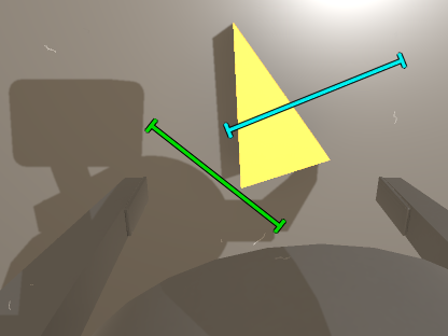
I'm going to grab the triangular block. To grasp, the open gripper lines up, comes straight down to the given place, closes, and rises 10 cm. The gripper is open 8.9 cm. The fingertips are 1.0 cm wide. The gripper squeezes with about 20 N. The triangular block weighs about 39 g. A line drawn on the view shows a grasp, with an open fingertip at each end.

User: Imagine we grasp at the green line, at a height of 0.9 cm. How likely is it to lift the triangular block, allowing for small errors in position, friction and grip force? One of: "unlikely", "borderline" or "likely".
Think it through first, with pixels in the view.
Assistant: Open fingertips: [151, 125] and [279, 226]
Way in: clear.
Between the pads: nothing. They close 0.5 cm to the side of it.
Answer: unlikely
